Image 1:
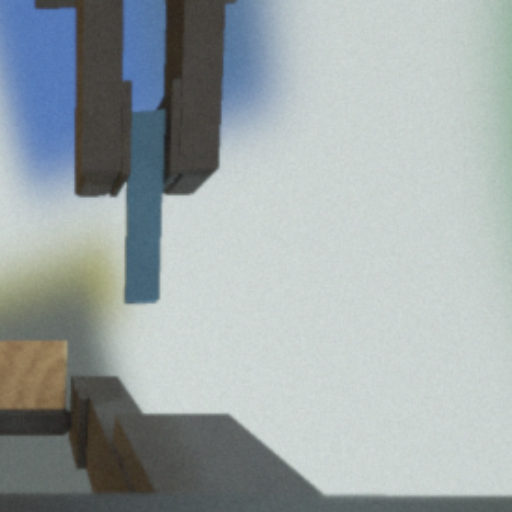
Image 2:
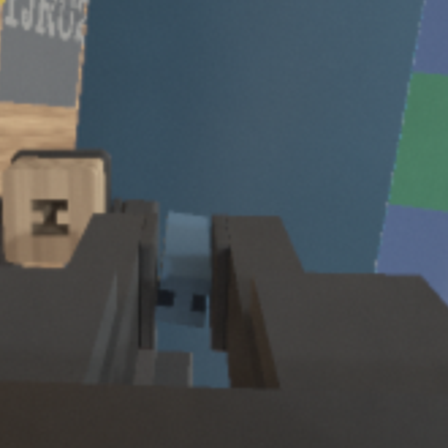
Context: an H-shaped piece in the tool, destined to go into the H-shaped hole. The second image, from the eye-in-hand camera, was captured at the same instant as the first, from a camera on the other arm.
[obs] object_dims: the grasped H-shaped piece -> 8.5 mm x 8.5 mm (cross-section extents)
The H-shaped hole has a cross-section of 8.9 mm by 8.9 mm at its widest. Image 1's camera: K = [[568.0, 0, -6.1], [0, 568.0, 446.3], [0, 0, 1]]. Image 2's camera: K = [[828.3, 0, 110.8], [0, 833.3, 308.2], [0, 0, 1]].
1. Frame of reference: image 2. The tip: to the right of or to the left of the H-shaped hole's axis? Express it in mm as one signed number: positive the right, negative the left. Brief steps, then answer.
Tip at (184, 233), H-shaped hole at (49, 217)
Gap along the axis ≈ 10.3 mm
Pushed straight in, it lands at (184, 222)
Its miss has a component of 135.2 px to the right
Scale that way ≈ 4.27 px/mm
Offset = 135.2 / 4.27 = 31.7 mm
Answer: 31.7
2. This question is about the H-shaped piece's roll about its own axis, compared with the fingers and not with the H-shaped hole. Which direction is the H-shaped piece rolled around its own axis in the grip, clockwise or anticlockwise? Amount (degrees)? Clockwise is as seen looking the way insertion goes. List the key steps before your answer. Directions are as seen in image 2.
Across its tip, its midline runs from (165, 230) to (203, 236)
Square in the fingers, that would run from (165, 232) to (204, 233)
So it's rolled about 8° clockwise
Answer: clockwise, 8 degrees
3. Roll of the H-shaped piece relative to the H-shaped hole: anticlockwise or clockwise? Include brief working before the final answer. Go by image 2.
Across its tip, its midline runs from (165, 230) to (203, 236)
Matched to the H-shaped hole, that would run from (165, 232) to (204, 233)
So it's rolled about 8° clockwise
Answer: clockwise
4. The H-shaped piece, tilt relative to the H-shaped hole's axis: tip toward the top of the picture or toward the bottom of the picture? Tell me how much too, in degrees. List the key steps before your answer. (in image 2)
Tip at (184, 233)
30 mm back along its center line: (183, 273)
If it were straight, that would be at (183, 273)
The difference has a component of 0.0 px toward the bottom of the picture
At about 5.17 px/mm, that's 0.0 / 5.17 = 0.0 mm
Its tail end leans asin(0.0 / 30) = 0° that way
Answer: 0 degrees
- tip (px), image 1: (141, 302)
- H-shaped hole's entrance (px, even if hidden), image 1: (22, 343)
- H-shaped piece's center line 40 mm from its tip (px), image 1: (144, 142)
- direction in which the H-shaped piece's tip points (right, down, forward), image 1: [0.01, 0.99, 0.13]
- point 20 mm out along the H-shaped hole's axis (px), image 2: (34, 239)
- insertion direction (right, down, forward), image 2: [0.09, -0.33, 0.94]
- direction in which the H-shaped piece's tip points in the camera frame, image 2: [0.09, -0.33, 0.94]
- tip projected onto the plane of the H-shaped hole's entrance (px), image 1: (140, 341)
